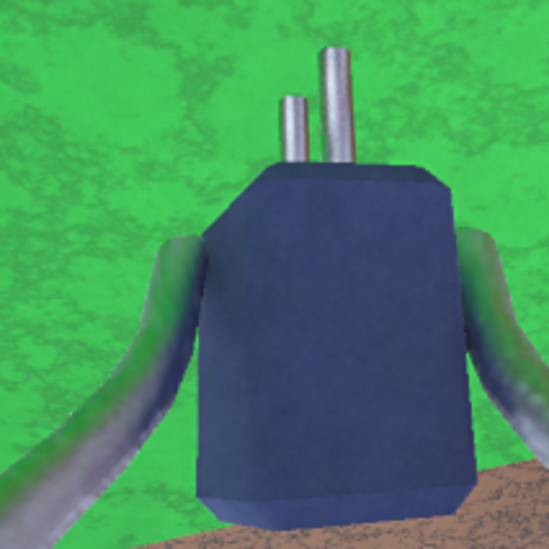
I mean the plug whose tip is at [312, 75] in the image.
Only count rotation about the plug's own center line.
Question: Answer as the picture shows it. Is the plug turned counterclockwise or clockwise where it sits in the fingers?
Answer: Clockwise
